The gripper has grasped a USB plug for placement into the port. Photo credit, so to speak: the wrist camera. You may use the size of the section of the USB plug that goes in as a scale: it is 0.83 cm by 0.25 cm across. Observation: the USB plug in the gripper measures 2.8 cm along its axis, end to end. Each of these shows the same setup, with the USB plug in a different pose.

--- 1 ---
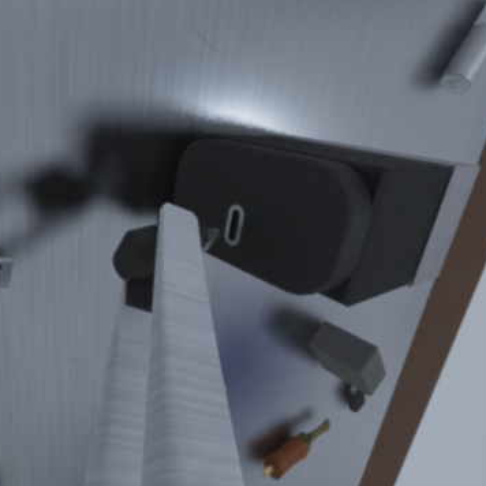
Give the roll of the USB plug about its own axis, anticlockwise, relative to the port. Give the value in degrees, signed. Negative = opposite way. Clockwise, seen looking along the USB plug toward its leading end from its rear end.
-31

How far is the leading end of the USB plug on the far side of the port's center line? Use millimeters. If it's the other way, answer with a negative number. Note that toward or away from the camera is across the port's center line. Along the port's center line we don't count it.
+4.7

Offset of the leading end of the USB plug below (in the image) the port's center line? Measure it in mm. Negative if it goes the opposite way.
+2.8

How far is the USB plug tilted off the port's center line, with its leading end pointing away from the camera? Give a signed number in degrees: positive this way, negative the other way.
+2

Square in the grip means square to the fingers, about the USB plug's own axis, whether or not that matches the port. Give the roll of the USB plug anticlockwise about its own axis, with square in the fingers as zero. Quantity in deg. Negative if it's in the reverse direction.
+6

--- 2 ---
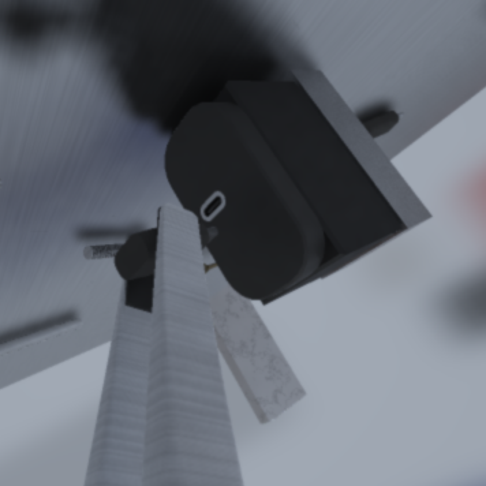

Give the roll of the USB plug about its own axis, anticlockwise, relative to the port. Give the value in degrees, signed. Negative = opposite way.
+2

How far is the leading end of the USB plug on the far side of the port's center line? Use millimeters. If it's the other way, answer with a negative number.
-3.7

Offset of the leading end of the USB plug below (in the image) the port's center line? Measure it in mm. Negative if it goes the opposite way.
+7.9

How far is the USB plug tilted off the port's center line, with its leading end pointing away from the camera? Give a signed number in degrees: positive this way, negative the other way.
+5

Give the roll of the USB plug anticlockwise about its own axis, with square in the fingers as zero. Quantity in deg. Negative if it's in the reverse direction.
-2

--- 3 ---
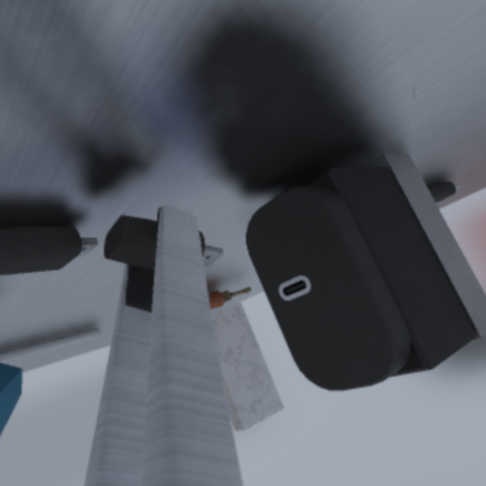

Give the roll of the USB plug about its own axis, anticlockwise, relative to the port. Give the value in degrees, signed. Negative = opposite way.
+2

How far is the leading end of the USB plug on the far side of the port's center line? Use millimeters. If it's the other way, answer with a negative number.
+2.5

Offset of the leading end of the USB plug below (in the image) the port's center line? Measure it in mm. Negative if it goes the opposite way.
-13.0

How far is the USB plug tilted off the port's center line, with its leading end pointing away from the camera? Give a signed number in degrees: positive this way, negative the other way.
-9

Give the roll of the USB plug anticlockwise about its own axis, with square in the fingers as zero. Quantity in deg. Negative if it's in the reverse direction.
-8

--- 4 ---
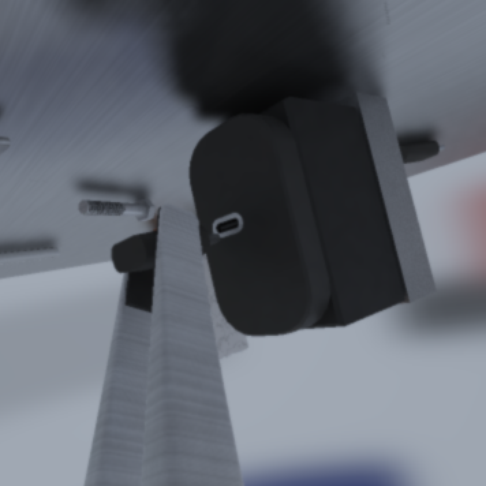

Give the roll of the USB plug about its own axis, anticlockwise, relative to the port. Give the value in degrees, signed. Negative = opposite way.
+3

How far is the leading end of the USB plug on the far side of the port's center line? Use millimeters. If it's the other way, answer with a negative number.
+3.4

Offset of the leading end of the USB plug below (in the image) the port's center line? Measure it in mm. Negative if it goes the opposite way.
+3.3

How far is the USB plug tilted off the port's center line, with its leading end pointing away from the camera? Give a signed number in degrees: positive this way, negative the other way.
+4

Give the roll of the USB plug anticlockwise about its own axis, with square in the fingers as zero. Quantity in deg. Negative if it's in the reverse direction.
-19
